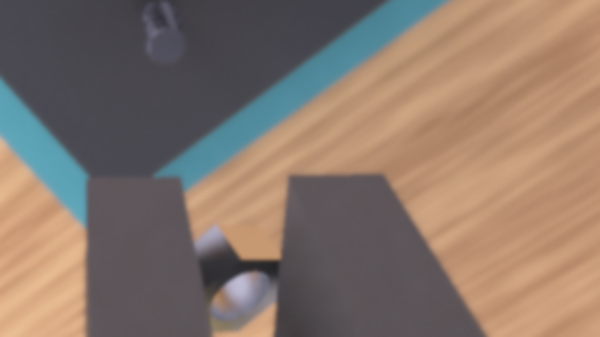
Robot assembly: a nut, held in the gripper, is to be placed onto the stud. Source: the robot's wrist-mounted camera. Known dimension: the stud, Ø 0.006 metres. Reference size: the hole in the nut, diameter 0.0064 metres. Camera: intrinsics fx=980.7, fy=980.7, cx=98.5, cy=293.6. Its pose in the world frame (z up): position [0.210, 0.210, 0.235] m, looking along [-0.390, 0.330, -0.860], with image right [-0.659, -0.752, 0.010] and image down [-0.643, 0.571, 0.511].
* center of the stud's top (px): (166, 46)
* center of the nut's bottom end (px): (213, 261)
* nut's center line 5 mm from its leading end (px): (239, 296)
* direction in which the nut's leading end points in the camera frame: [-0.42, -0.68, 0.60]
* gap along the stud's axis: 65.6 mm
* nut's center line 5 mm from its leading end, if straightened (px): (219, 286)
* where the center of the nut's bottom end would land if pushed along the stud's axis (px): (166, 57)
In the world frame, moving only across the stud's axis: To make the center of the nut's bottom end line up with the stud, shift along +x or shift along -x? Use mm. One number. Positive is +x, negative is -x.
1.3
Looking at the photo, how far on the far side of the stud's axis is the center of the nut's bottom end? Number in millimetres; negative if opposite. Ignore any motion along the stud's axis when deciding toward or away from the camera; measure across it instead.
1.6
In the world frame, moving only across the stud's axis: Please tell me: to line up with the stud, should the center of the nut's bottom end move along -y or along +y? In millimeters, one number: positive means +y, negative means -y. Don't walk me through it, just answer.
-1.0
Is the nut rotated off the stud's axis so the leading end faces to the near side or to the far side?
near side
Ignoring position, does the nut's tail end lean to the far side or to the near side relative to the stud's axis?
far side
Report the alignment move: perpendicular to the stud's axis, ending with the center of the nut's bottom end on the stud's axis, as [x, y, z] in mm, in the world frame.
[1.3, -1.0, 0.0]
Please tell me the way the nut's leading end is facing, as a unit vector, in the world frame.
[0.48, 0.12, -0.87]
